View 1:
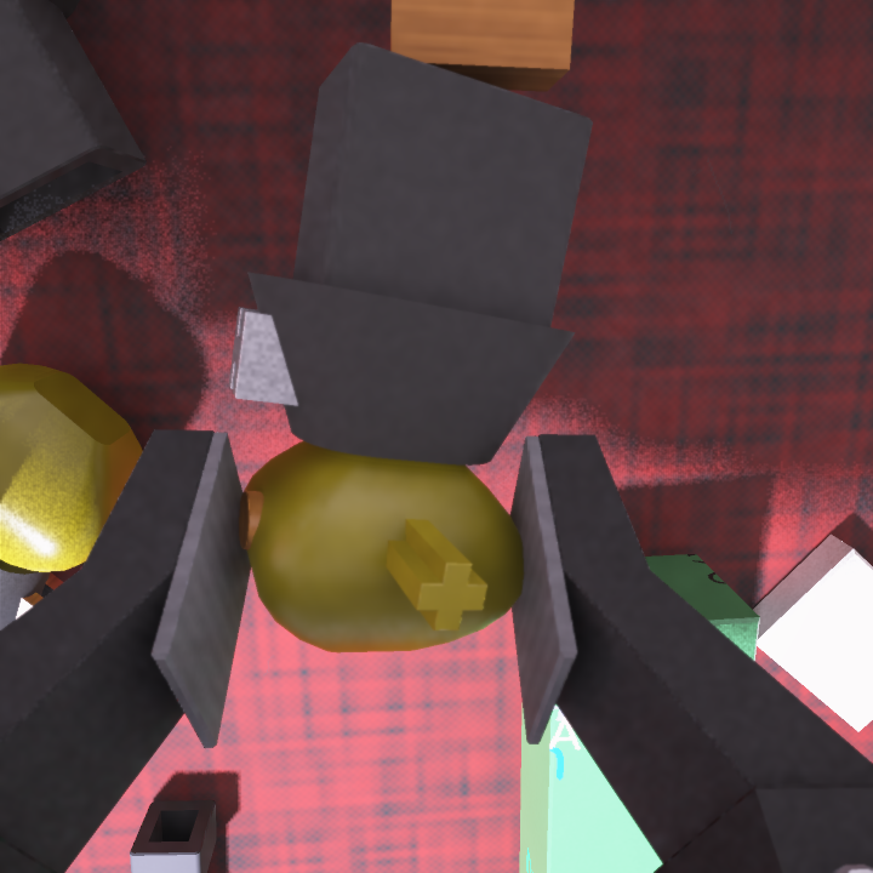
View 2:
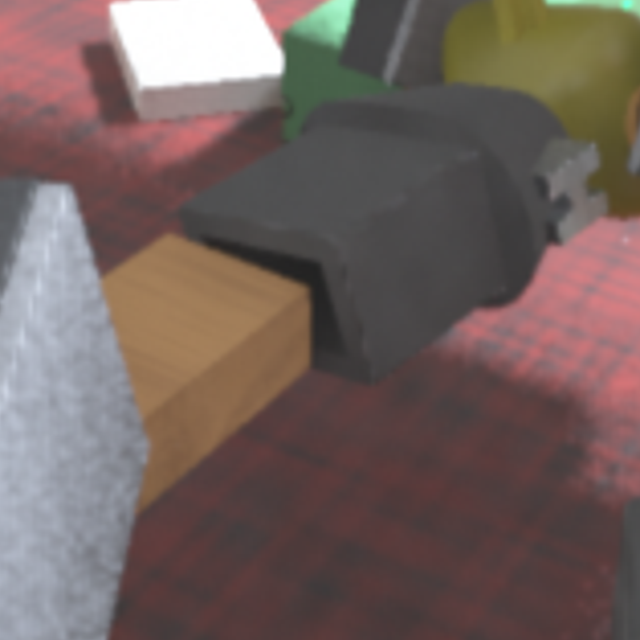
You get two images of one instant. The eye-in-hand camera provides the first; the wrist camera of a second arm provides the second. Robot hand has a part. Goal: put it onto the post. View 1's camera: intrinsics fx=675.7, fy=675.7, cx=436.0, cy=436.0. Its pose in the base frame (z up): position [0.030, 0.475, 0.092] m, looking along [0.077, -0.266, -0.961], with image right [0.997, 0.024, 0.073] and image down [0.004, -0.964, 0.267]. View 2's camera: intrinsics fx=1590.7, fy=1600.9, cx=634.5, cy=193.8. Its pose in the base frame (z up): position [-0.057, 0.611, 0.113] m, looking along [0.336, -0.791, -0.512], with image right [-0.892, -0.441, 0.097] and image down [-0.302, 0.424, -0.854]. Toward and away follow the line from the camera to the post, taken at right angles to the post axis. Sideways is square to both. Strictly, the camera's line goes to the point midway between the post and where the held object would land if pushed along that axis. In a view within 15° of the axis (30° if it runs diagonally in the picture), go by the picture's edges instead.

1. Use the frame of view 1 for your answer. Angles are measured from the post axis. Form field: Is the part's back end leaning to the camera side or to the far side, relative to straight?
The back end leans 6° to the camera side.

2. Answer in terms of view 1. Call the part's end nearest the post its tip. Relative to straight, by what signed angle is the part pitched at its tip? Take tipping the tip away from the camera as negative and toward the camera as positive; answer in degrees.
-6°

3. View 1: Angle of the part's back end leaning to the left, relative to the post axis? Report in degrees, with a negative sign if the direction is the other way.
9

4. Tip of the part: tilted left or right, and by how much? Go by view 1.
Right by 9°

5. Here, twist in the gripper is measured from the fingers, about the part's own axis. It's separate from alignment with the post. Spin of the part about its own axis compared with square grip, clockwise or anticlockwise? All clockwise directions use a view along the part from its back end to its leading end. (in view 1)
clockwise

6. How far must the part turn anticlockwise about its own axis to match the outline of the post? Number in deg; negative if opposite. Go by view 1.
16

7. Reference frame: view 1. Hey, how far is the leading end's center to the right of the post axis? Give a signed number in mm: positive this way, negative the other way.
-2.5

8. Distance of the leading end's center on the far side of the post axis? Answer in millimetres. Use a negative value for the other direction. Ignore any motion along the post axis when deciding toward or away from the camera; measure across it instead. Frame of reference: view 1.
-0.4
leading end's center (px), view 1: [451, 102]
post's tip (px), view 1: [474, 77]
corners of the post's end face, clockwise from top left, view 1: [391, 61], [569, 69], [546, 91], [390, 84]
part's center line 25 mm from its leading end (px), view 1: [414, 320]
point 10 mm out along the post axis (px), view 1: [471, 171]
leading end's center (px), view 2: [272, 294]
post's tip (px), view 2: [239, 300]
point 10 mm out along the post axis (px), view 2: [293, 259]
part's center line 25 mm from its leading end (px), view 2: [421, 197]
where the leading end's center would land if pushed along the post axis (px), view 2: [257, 306]
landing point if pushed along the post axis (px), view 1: [452, 76]
